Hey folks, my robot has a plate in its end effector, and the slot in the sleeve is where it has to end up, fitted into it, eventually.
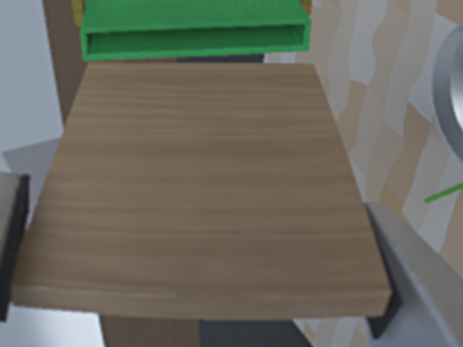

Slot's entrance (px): x=198, y=40
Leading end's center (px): x=201, y=72
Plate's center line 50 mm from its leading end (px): x=201, y=176
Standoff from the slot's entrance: 10.8 mm
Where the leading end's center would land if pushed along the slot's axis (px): x=197, y=55
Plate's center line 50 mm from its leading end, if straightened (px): x=221, y=183
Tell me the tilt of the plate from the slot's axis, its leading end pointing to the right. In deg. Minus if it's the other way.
5
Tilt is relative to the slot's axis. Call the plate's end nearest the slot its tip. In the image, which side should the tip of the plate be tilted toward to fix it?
Left
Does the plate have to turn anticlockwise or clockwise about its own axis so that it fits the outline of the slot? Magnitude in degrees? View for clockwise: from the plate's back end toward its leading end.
0°
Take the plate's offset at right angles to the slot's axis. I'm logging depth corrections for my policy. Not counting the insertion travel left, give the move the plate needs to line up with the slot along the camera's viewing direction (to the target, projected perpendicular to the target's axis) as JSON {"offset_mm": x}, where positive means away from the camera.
{"offset_mm": -5.1}
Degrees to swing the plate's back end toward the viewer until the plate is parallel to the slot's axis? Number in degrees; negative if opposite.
-3
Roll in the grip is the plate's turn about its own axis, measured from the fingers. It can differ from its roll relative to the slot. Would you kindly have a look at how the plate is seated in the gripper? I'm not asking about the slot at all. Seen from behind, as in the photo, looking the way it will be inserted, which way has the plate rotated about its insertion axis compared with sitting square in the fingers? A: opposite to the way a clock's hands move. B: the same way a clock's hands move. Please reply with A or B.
A
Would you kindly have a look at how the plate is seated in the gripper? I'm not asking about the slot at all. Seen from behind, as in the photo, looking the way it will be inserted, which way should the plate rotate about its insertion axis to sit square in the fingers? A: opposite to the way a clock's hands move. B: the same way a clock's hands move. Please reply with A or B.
B
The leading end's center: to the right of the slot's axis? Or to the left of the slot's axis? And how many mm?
Left, 1.0 mm
